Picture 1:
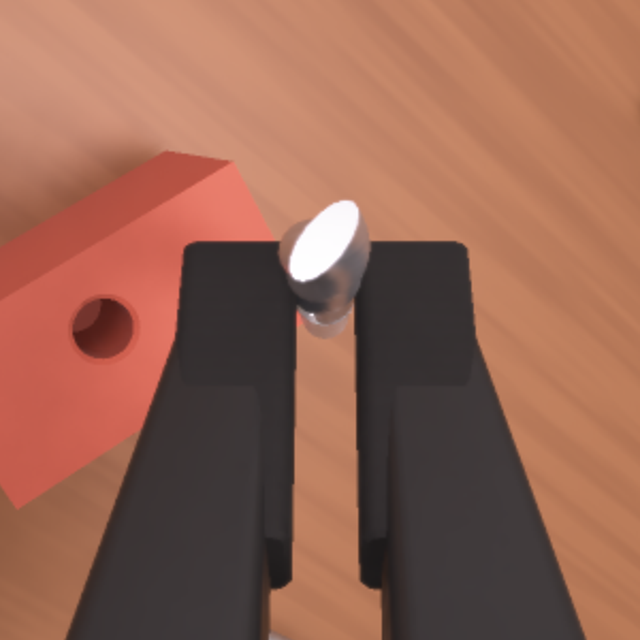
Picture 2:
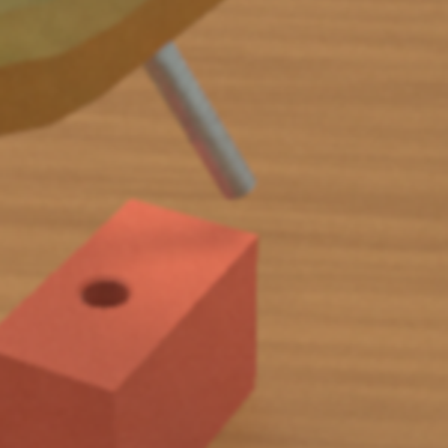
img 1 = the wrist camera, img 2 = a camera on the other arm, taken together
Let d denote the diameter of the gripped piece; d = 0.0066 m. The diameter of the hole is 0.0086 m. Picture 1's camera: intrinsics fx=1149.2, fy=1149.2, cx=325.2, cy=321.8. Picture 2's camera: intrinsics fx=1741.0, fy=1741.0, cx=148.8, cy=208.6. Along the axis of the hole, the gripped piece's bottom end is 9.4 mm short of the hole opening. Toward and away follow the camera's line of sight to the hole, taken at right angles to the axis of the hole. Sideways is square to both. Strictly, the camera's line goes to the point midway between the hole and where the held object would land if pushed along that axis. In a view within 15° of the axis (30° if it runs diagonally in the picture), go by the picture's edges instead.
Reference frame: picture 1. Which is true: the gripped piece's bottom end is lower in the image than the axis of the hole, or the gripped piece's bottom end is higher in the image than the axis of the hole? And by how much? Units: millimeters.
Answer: 17 mm higher
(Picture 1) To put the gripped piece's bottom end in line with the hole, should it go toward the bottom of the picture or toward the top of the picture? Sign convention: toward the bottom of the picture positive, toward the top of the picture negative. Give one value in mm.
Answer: +17
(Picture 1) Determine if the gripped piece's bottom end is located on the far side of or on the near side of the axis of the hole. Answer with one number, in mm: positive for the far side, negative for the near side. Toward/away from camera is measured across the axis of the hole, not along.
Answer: +24
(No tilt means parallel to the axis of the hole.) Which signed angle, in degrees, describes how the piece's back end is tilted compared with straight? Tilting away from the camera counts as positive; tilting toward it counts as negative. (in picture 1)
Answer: -28°
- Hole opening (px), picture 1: [104, 329]
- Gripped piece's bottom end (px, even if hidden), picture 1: [325, 315]
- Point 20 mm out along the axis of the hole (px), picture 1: [141, 359]
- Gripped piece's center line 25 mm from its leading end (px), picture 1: [324, 303]
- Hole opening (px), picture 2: [105, 291]
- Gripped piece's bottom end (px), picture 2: [241, 190]
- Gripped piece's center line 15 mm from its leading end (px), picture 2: [201, 125]
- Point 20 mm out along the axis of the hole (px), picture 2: [101, 192]
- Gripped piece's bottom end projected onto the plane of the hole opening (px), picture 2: [241, 234]
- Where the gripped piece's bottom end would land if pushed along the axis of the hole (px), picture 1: [299, 304]
